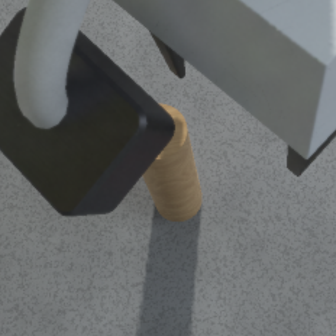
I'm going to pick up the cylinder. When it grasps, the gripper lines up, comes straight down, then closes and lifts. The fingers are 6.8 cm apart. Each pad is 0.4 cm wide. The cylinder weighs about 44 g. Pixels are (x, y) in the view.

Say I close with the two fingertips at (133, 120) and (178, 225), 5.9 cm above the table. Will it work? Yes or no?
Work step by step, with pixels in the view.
Way in: clear.
The fingers overlap it by 4.8 cm from their tips.
Width at the pads: 2.8 cm
Once gripped, the pads press on it about 15° from head-on.
Weight: about 44 g
Center of mass: (169, 169), 0.7 cm horizontally from the middle of where it's gripped
The pads can hold that.
Answer: Yes
